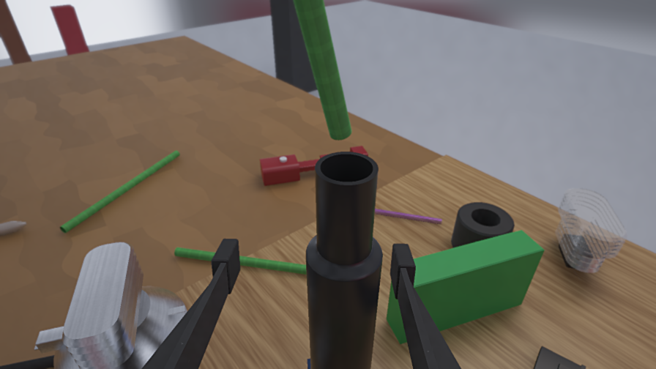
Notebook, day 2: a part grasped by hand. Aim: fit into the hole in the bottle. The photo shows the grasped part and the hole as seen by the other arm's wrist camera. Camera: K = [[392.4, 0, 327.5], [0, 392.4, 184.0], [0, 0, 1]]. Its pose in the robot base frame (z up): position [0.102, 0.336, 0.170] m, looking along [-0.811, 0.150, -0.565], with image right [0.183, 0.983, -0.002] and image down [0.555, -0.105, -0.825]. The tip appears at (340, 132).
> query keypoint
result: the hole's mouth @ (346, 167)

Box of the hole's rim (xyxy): [320, 154, 373, 182]
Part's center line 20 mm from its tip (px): (325, 69)
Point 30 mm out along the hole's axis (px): (349, 66)
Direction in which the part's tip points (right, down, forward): [0.21, 0.68, 0.71]
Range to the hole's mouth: 11.6 cm
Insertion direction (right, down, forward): [0.00, 0.83, 0.56]
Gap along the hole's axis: 11.6 mm
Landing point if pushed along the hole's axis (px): (340, 168)

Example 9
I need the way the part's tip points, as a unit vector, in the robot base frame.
[-0.16, 0.24, -0.96]

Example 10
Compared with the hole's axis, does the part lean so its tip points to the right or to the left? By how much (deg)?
12° right

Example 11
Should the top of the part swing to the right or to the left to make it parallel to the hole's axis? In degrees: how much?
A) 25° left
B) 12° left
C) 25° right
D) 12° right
D

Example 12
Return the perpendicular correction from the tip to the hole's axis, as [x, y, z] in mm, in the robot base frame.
[-0.3, 2.0, 0.0]

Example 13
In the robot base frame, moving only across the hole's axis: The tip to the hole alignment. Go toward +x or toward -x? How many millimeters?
0.3 mm -x

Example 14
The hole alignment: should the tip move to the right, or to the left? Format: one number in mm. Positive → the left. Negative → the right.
-1.9

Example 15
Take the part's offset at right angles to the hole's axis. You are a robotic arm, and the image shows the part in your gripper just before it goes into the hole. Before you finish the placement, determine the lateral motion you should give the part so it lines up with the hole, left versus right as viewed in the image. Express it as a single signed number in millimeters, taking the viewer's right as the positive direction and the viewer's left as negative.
+1.9 mm

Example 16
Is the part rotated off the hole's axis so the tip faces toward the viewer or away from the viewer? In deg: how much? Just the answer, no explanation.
12° away

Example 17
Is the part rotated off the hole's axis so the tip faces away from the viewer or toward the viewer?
Away
